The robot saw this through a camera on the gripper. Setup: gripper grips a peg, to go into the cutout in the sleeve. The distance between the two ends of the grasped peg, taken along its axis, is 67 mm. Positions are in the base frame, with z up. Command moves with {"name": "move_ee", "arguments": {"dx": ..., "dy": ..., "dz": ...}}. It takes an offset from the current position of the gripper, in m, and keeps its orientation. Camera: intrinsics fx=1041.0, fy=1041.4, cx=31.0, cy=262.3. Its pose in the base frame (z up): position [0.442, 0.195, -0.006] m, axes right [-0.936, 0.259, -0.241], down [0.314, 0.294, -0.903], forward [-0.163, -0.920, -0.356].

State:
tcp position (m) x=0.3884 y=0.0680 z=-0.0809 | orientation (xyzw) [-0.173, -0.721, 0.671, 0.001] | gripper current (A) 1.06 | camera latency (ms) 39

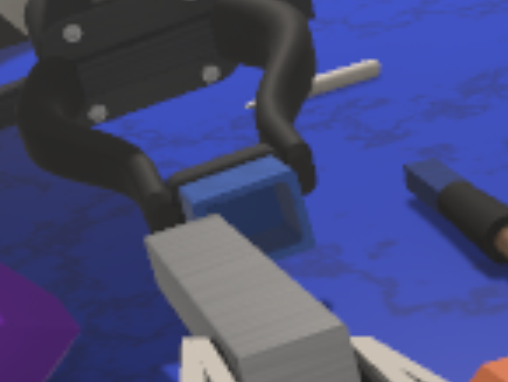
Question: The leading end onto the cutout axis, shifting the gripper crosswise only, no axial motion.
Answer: {"name": "move_ee", "arguments": {"dx": -0.0134, "dy": 0.0028, "dz": 0.0014}}
